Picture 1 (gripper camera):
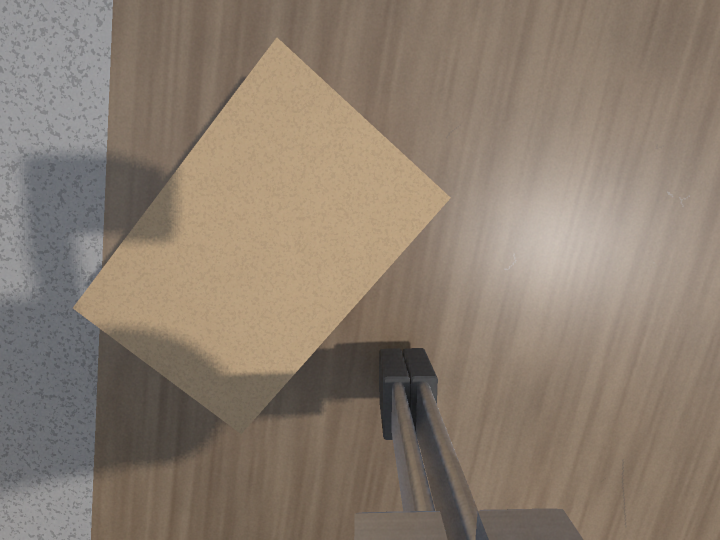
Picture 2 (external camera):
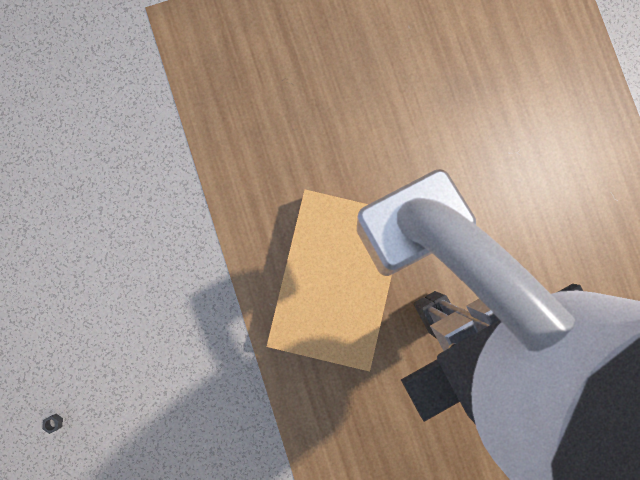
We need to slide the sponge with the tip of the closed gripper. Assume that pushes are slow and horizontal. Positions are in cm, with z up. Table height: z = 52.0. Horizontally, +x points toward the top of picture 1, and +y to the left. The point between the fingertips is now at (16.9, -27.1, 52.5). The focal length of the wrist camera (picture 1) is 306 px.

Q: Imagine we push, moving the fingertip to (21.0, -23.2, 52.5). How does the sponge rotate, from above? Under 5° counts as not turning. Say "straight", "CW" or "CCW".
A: straight
